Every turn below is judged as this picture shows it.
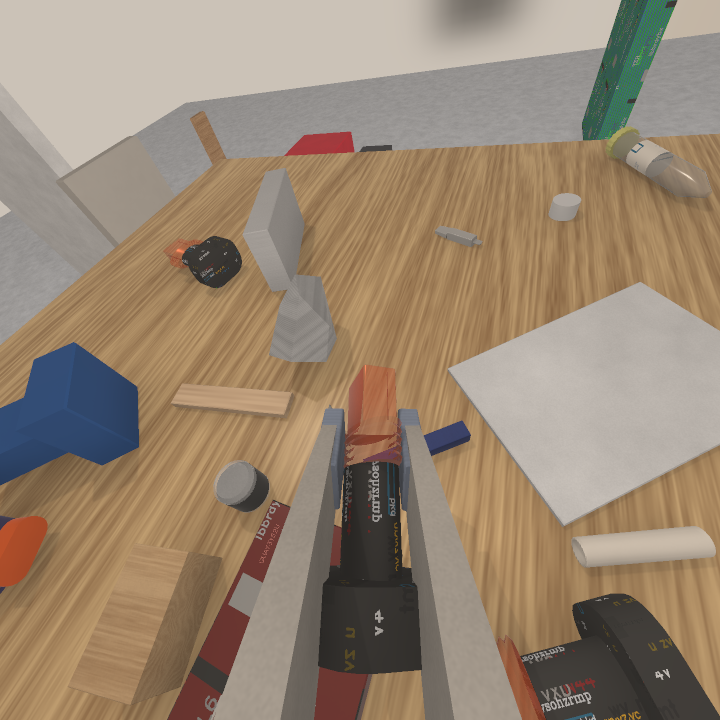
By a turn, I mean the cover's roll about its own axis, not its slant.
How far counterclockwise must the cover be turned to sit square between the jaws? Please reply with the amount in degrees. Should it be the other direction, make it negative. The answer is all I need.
17
